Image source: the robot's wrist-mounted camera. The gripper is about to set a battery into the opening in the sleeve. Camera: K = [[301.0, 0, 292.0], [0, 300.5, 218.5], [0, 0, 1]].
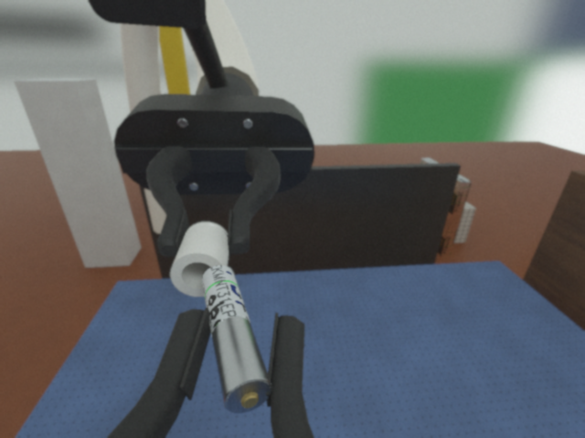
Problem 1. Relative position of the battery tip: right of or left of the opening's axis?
right
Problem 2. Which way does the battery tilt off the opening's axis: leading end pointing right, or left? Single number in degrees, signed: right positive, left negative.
-13
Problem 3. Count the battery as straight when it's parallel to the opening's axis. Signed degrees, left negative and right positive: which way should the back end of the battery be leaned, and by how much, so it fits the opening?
-13°
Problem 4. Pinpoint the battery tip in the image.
[218, 278]
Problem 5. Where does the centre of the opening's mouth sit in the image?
[198, 275]
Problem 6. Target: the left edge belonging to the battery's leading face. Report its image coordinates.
[202, 277]
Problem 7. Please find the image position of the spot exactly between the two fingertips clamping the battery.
[243, 318]
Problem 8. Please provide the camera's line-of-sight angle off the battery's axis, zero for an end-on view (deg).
36°
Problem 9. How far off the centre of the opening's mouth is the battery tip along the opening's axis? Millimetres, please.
1.9 mm
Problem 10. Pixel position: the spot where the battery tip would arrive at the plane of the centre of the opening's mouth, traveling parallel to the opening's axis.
[218, 274]
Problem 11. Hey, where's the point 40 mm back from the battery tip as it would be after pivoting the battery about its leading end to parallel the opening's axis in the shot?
[200, 390]
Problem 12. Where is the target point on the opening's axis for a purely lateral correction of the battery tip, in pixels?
[197, 279]
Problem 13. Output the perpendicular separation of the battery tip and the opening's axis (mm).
6.6 mm
